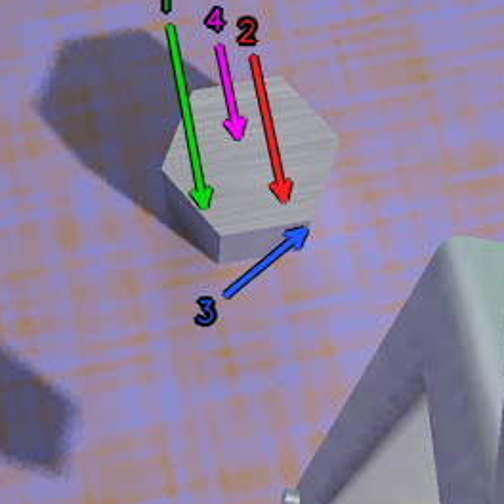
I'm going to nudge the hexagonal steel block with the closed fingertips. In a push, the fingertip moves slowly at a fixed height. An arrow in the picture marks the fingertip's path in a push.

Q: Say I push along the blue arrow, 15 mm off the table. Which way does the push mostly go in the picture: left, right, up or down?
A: right

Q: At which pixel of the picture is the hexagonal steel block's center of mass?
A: (248, 174)

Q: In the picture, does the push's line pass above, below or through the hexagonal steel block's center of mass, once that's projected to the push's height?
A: Below it

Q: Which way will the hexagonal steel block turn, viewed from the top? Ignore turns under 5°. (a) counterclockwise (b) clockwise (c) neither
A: a
